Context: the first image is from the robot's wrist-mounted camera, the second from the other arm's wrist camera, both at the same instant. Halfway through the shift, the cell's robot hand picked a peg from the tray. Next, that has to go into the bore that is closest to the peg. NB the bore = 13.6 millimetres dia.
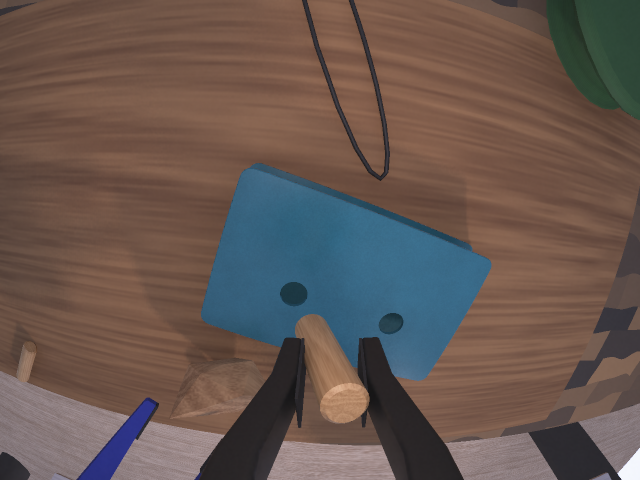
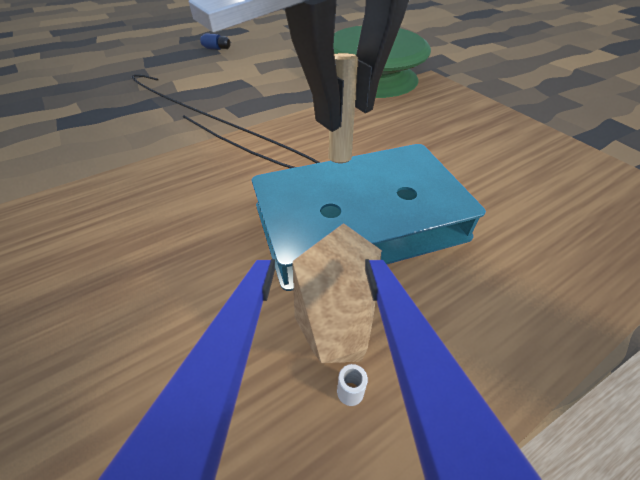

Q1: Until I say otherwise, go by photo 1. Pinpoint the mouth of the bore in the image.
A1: (293, 294)
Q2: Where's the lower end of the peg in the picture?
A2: (311, 328)
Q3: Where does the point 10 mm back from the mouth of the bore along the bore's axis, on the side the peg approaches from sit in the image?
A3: (293, 304)
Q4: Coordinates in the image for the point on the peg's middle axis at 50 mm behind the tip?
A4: (343, 399)
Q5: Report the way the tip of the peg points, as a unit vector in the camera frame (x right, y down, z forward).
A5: [-0.19, -0.14, 0.97]
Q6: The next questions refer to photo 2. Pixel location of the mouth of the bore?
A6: (330, 210)
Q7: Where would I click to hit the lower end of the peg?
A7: (340, 159)
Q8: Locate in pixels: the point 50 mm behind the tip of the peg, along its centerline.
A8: (343, 62)
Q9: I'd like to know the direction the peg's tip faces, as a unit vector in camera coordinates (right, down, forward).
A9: [-0.01, 0.82, 0.57]
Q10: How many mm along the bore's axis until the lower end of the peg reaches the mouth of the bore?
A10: 33.9 mm
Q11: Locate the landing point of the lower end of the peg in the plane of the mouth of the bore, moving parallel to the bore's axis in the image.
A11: (337, 203)
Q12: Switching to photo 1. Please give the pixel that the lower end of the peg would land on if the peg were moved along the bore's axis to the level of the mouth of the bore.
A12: (309, 290)
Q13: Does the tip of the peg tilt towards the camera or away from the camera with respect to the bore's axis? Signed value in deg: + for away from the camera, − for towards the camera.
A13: 10.3
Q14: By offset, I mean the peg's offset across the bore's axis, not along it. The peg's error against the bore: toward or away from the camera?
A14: Toward
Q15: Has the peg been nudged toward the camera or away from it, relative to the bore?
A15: Toward it
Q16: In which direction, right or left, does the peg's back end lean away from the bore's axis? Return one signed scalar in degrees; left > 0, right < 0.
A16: -8.2
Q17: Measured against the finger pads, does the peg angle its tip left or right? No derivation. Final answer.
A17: left
